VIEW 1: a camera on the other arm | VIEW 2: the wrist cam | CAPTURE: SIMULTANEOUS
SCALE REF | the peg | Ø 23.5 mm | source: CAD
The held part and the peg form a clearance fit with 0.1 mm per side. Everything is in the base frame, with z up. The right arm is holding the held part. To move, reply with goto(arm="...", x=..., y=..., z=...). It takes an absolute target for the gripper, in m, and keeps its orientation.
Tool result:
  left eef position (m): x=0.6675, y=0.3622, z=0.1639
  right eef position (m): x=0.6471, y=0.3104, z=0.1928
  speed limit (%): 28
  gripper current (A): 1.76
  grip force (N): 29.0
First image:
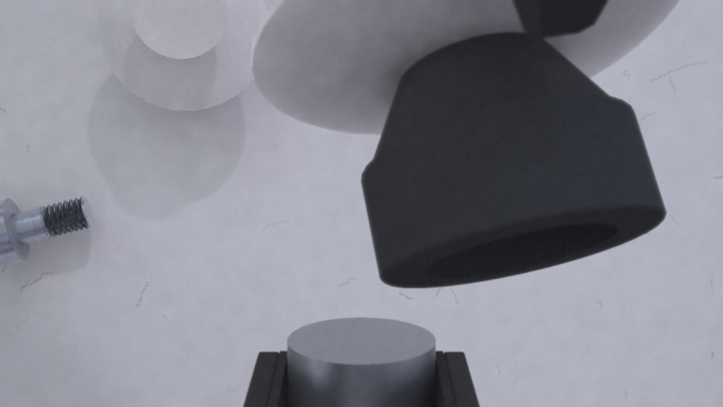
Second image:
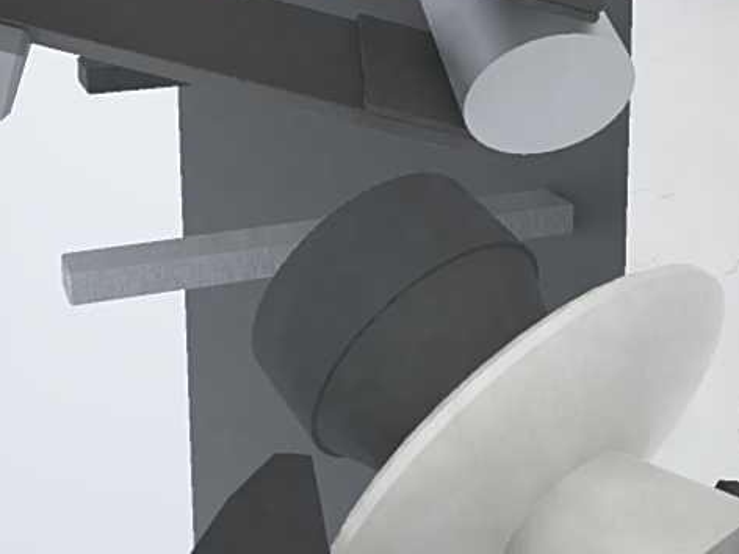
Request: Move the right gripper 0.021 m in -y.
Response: goto(arm="right", x=0.6471, y=0.2894, z=0.1928)
